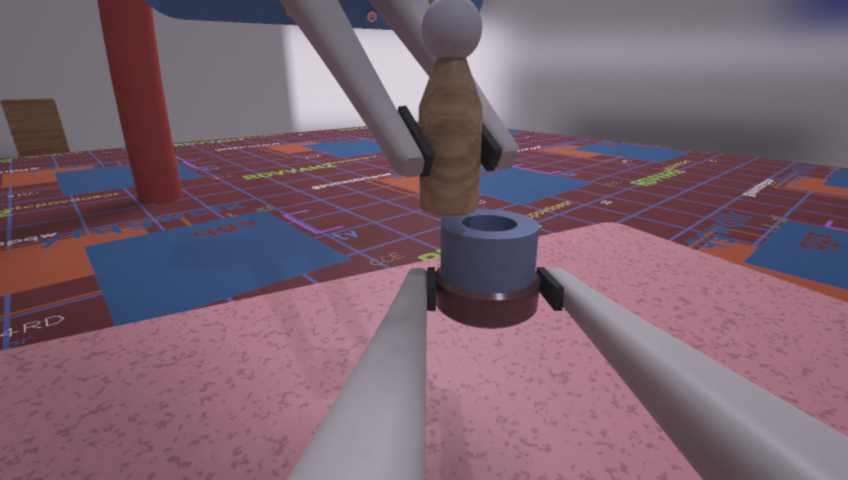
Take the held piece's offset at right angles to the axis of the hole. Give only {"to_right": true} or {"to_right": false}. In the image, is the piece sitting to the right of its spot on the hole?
{"to_right": false}
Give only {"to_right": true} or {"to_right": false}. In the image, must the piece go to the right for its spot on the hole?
{"to_right": true}
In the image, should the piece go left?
No
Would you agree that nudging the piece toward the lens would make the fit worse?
Yes
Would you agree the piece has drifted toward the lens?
Yes
